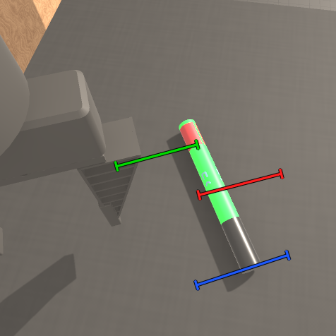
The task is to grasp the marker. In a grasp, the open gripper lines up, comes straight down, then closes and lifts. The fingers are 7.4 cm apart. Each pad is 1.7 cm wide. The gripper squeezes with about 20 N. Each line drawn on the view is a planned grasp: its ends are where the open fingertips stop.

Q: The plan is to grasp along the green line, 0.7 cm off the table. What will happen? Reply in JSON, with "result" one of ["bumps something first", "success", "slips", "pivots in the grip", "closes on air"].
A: {"result": "bumps something first"}
